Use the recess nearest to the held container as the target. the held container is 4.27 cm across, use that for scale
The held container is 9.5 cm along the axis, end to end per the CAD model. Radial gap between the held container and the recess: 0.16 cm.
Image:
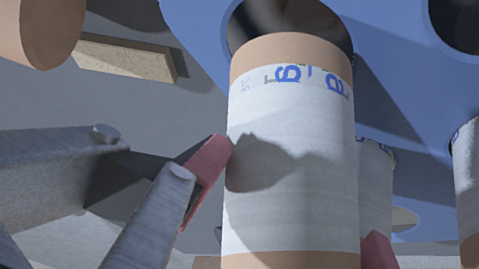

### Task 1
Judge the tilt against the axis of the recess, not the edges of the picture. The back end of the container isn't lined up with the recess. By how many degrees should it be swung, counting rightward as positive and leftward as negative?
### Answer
-10.8°
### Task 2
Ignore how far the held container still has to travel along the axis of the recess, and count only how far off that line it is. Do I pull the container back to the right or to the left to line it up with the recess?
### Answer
left
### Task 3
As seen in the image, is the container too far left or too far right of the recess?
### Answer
Too far right
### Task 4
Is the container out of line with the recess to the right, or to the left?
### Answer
right
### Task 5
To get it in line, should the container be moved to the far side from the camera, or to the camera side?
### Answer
To the camera side, 1.5 mm.
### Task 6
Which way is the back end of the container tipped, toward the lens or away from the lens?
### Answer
Away from the lens
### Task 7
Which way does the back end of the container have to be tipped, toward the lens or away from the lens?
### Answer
Toward the lens
